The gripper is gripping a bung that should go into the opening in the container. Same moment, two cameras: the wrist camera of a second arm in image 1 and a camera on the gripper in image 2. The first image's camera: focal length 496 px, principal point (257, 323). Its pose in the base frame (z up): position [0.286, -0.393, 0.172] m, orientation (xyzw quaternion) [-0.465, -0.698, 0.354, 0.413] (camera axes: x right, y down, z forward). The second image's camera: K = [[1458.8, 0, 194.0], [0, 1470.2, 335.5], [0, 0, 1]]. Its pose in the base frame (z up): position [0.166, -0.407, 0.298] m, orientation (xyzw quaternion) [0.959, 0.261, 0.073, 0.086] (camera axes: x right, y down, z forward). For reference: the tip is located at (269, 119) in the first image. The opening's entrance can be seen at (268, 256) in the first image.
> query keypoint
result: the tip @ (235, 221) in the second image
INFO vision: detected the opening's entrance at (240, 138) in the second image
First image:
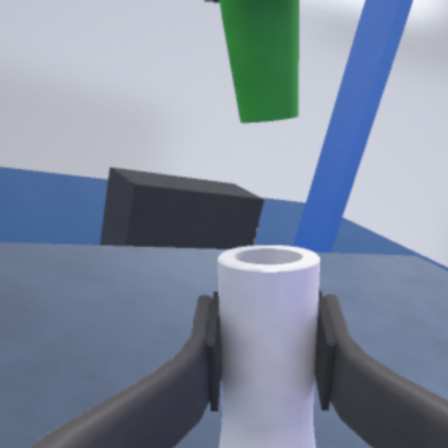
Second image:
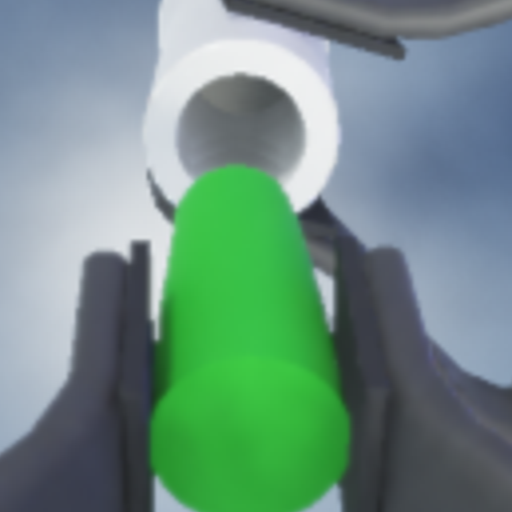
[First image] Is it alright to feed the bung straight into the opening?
No. Swing the bung's rear end 5° right and 5° farther from the camera, pivoting on its tip. Then push it straight in.
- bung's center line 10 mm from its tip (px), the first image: (264, 58)
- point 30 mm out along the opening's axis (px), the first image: (269, 94)
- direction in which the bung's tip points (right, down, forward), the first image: [0.10, 0.89, 0.44]
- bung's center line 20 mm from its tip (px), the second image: (242, 337)
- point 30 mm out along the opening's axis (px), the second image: (237, 238)
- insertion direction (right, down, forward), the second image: [0.04, -0.41, 0.91]
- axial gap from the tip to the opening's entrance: 25.8 mm
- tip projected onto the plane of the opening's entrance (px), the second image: (238, 138)
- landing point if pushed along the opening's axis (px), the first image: (268, 255)
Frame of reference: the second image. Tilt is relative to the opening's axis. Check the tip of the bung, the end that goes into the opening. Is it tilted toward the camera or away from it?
Toward the camera
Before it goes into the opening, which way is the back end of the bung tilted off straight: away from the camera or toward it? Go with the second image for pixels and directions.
The back end is tilted 7° away from the camera.
